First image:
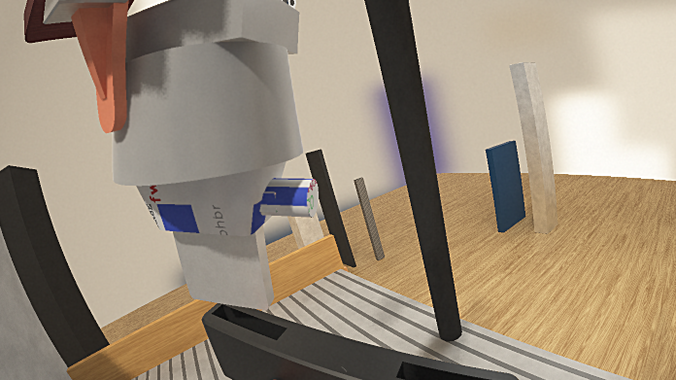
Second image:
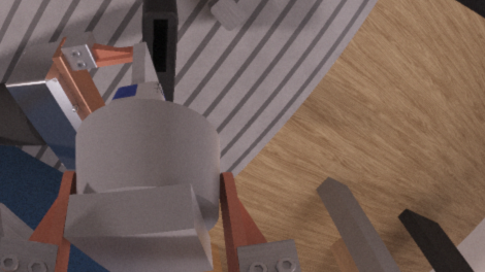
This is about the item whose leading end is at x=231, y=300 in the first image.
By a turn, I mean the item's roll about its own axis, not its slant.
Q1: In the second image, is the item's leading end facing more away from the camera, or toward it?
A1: away

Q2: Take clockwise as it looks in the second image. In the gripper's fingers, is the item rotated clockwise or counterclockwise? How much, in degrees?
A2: 14° counterclockwise

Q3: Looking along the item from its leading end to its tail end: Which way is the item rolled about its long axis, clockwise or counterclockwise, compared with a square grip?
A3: clockwise

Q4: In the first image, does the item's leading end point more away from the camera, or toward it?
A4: away

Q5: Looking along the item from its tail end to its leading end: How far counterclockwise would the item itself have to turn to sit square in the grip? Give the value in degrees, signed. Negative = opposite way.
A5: -14

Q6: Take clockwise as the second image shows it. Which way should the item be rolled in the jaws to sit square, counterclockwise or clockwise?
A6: clockwise
